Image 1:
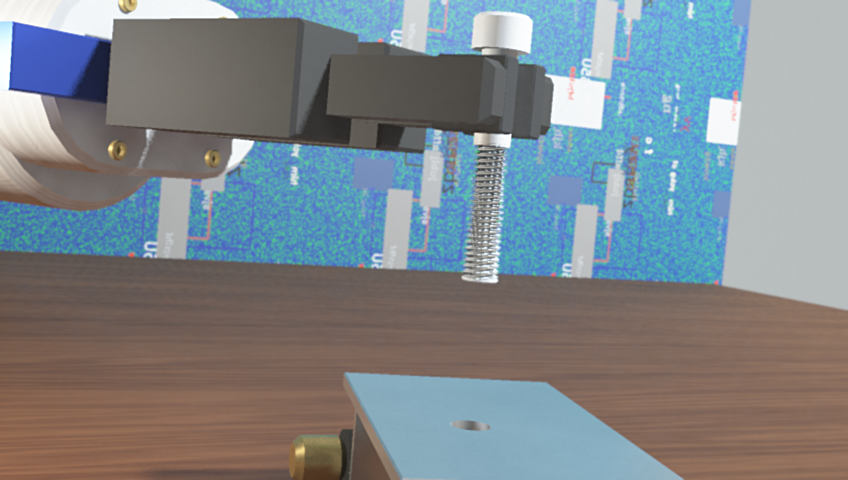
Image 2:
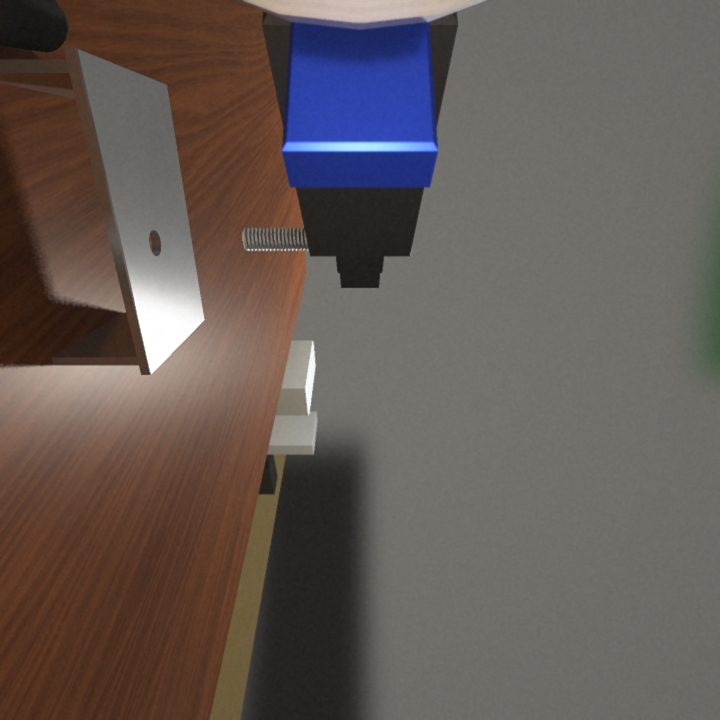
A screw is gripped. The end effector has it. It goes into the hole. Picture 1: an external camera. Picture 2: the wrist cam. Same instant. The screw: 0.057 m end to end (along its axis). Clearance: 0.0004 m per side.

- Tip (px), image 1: [479, 280]
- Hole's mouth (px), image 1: [470, 425]
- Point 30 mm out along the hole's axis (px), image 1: [483, 288]
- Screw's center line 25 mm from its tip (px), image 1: [489, 165]
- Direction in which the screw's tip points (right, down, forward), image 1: [-0.09, 0.99, 0.05]
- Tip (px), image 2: [245, 239]
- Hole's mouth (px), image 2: [155, 243]
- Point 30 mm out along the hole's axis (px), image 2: [241, 243]
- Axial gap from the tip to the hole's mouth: 31.5 mm
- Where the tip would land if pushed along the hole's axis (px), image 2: [153, 239]
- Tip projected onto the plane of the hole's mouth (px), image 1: [466, 423]
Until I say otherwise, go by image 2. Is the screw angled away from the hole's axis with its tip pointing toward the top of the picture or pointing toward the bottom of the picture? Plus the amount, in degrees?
0 degrees
